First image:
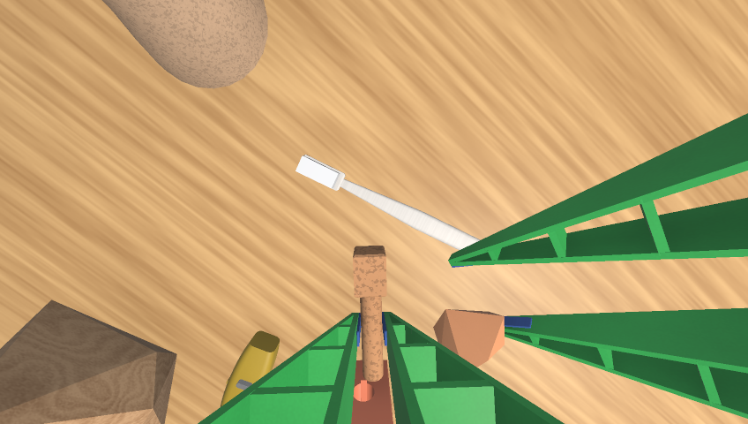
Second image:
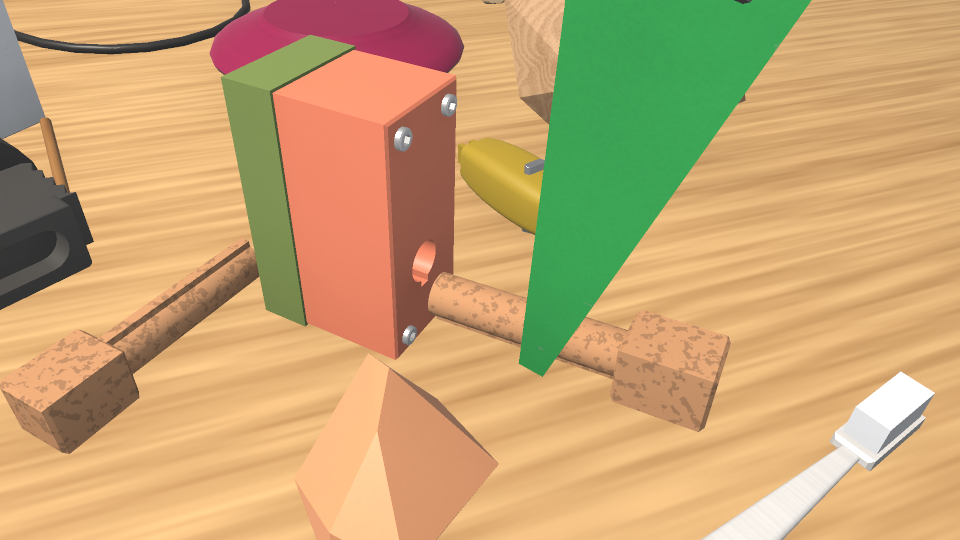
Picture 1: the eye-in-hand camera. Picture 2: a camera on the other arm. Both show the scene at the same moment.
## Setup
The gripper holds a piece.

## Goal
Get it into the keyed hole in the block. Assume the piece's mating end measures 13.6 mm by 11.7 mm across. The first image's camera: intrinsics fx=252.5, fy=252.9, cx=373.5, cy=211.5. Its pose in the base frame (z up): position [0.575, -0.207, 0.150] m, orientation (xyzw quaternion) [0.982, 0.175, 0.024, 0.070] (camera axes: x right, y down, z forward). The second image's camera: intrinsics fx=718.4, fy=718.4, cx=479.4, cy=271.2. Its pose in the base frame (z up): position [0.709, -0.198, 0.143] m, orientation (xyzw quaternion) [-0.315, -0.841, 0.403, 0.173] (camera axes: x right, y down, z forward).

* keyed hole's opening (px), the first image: x=363, y=391
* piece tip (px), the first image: x=373, y=373
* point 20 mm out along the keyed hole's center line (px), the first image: x=363, y=359
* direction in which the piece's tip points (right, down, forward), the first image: [0.03, 0.99, 0.17]
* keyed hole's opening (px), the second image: x=424, y=260
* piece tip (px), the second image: x=438, y=293
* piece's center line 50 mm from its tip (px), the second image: x=621, y=353
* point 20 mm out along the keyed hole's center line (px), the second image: x=490, y=284
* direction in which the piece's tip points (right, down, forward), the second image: [-0.90, -0.28, 0.34]
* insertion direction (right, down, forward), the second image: [-0.88, -0.31, 0.35]
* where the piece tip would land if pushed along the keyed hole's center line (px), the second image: x=414, y=284
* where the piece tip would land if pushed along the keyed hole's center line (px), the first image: x=373, y=385
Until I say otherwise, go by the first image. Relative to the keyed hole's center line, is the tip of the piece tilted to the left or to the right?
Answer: right
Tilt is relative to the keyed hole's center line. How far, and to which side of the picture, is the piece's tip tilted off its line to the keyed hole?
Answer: 2° to the right
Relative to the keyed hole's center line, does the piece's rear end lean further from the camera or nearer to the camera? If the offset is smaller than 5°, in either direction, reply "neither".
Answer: neither
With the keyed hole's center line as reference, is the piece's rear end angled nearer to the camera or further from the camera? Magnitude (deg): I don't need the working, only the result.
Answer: nearer, 1°
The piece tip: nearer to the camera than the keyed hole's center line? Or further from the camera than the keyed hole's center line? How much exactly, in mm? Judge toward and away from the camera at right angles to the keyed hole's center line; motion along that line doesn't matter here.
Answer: further, 4.4 mm
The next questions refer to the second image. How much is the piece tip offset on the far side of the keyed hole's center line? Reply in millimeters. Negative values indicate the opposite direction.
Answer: -0.9
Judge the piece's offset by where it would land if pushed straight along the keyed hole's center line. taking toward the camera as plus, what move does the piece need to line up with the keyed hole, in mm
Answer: -0.9 mm
